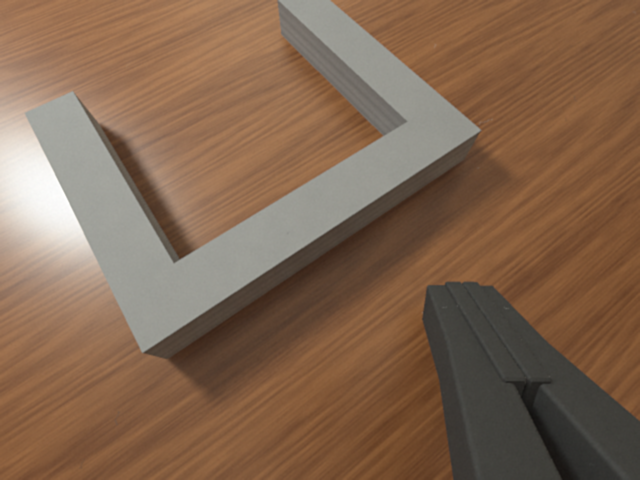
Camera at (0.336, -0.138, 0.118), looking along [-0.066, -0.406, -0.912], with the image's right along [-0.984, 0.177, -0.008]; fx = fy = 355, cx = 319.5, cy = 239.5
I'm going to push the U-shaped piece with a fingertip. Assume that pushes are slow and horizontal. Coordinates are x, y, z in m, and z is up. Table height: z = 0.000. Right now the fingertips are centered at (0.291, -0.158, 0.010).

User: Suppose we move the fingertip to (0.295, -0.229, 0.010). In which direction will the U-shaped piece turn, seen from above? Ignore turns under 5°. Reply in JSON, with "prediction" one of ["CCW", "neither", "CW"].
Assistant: {"prediction": "CCW"}

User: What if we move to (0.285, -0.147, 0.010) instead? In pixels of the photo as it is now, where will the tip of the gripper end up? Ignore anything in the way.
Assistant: (489, 336)

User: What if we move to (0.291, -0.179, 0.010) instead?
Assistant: (435, 240)
